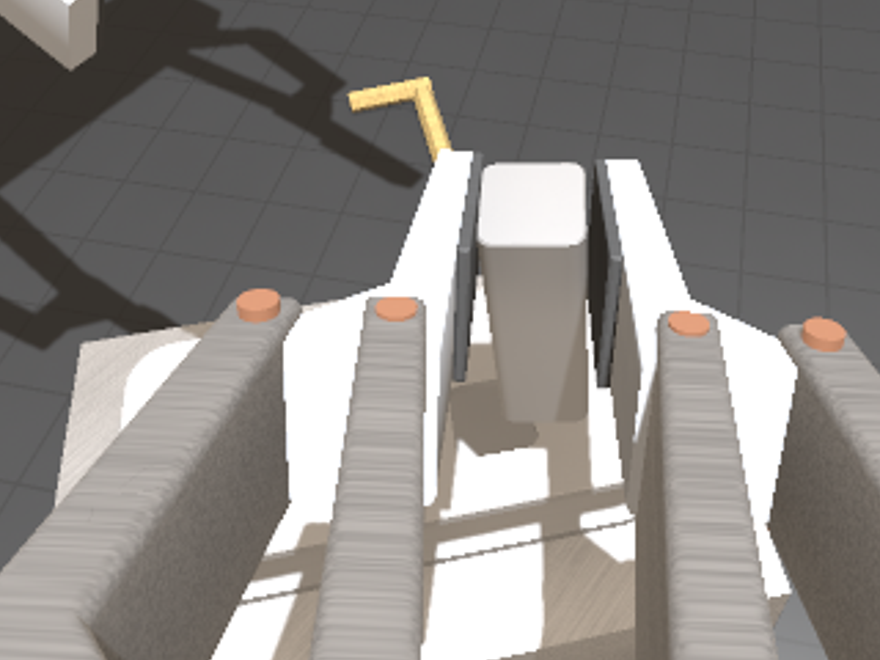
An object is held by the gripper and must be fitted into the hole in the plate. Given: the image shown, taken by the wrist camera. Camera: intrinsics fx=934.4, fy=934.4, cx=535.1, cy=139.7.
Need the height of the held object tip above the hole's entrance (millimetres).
16.4 mm
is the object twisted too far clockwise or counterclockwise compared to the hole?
clockwise
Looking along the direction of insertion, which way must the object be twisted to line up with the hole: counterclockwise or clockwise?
counterclockwise
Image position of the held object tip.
(545, 383)
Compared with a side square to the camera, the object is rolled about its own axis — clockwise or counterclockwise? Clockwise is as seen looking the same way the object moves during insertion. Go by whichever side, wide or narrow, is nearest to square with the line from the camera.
clockwise
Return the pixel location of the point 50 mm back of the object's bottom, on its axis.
(533, 223)
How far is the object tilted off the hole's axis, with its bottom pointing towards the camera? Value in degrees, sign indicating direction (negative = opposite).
-1
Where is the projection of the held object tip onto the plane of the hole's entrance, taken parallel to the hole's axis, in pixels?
(545, 424)
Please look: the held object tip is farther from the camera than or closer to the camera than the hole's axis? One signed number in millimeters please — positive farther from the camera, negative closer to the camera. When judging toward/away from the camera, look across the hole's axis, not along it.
-2.6
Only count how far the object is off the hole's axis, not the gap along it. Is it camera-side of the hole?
Yes.
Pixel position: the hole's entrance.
(492, 415)
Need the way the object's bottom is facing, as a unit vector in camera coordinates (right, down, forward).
[0.05, 0.70, 0.72]
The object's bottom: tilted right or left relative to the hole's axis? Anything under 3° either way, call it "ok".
ok
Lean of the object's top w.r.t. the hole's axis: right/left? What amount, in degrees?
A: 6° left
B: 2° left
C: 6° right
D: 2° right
B
